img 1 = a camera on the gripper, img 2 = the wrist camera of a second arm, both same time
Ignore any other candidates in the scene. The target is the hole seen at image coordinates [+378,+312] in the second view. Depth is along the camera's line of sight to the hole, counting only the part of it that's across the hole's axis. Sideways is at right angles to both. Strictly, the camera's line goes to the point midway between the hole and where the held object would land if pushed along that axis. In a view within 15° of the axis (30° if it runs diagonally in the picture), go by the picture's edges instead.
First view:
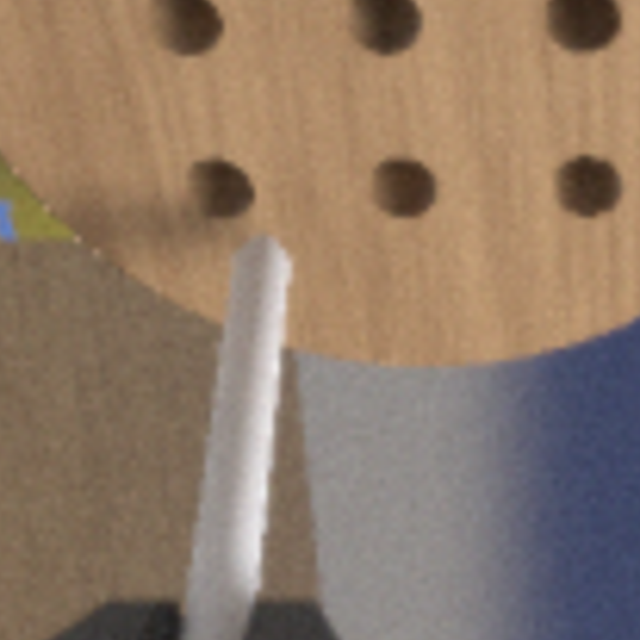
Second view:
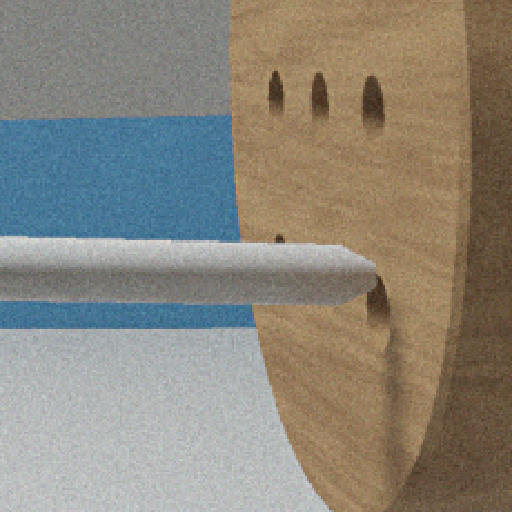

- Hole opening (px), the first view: (217, 189)
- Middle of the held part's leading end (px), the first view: (263, 242)
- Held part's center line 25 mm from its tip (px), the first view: (244, 407)
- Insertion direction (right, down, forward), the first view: [-0.01, -0.66, 0.75]
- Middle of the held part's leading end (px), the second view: (372, 275)
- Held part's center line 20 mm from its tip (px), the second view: (170, 271)
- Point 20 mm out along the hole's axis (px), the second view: (178, 322)
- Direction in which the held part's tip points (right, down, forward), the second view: [0.98, 0.04, 0.19]
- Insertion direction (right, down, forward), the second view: [0.99, -0.03, 0.11]
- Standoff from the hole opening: 2 mm
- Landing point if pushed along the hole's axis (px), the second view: (393, 274)
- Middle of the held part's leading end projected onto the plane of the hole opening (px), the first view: (266, 231)

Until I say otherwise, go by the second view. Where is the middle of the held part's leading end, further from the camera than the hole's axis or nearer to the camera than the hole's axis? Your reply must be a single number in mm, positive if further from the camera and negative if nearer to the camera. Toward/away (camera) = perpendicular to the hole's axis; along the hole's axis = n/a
-6

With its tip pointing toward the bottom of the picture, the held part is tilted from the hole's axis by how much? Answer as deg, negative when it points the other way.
3

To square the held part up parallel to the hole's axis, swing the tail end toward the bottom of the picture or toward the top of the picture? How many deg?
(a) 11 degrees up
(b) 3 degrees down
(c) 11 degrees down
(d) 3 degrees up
b

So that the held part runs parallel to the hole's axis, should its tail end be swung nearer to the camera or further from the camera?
Further

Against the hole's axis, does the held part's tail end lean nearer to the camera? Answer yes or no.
Yes

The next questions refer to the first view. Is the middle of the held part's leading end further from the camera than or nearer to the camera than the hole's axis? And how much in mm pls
Further, 3 mm

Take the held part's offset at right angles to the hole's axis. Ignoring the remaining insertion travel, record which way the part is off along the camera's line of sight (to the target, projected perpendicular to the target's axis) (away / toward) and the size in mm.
Away, 3 mm
